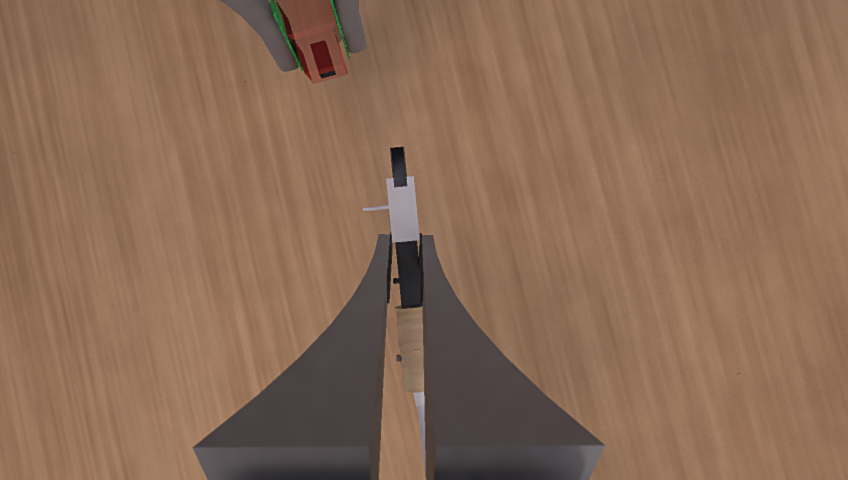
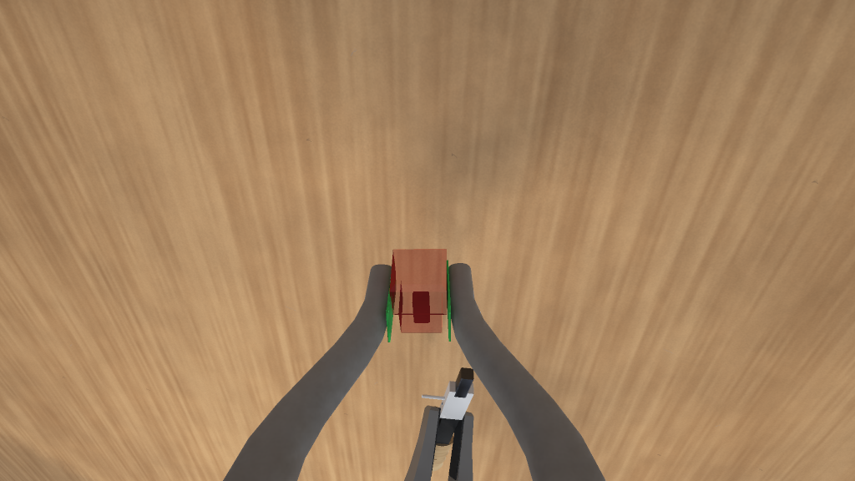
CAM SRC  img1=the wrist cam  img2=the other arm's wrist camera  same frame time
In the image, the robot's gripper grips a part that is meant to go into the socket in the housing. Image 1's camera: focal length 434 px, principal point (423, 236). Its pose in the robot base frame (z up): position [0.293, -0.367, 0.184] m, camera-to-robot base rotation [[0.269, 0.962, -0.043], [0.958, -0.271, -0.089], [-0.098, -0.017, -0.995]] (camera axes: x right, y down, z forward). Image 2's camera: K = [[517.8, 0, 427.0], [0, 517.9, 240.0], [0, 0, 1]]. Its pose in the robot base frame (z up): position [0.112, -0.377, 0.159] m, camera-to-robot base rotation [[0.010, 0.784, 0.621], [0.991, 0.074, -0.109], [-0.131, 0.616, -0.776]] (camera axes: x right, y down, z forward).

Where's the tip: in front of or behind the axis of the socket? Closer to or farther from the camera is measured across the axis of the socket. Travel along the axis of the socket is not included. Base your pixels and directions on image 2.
In front
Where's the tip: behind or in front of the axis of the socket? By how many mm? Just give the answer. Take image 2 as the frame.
In front, 3.8 mm
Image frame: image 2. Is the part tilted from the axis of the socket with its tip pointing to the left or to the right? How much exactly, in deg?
Right, 11°
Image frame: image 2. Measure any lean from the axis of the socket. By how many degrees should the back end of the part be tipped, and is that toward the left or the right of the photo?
11°, toward the right.
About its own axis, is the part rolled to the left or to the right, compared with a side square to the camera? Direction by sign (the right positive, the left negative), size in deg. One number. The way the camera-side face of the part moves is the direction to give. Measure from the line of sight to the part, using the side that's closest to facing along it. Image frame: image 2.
22
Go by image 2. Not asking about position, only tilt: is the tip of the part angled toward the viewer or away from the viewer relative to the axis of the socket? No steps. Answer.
Away
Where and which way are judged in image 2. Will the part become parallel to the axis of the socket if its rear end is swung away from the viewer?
Yes
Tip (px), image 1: (397, 147)
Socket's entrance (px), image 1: (327, 74)
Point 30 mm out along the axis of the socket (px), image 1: (355, 165)
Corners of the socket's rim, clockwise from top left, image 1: (318, 74), (333, 70), (336, 74), (321, 78)
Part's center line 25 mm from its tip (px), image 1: (404, 225)
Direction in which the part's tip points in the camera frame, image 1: [-0.09, -0.99, -0.07]
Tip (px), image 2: (467, 373)
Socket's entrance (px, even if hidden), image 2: (422, 316)
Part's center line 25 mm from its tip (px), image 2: (453, 407)
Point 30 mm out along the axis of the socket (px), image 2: (425, 365)
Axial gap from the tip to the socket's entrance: 28.7 mm
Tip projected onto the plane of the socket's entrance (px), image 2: (470, 326)
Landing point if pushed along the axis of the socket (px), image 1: (370, 58)
